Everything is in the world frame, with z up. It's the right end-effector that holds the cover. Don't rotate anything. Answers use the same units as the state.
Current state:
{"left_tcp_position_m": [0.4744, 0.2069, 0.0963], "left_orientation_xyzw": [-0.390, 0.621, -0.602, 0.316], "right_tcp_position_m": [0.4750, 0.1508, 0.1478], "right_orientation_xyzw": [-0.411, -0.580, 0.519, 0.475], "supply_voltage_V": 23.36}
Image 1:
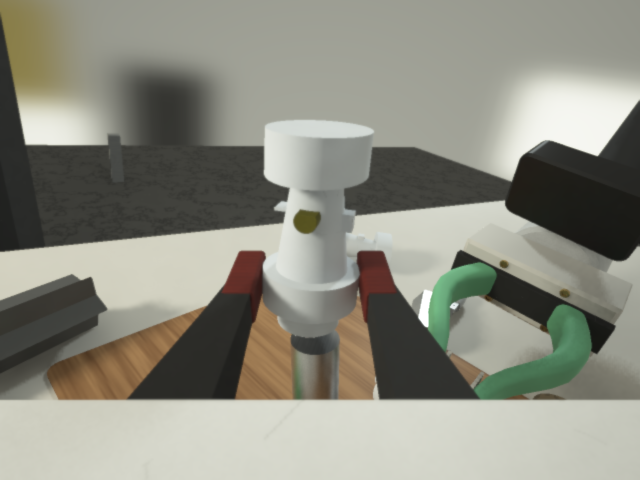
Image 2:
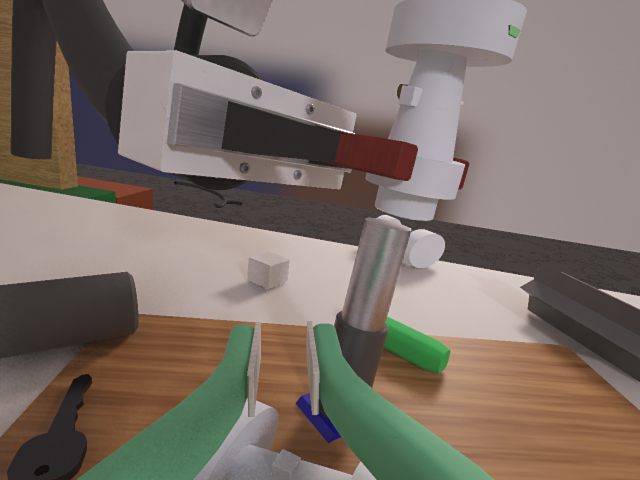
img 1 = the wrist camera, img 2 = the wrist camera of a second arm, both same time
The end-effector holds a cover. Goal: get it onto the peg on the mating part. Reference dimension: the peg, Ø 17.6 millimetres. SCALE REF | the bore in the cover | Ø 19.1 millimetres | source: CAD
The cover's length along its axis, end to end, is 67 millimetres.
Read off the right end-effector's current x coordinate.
0.4750 m
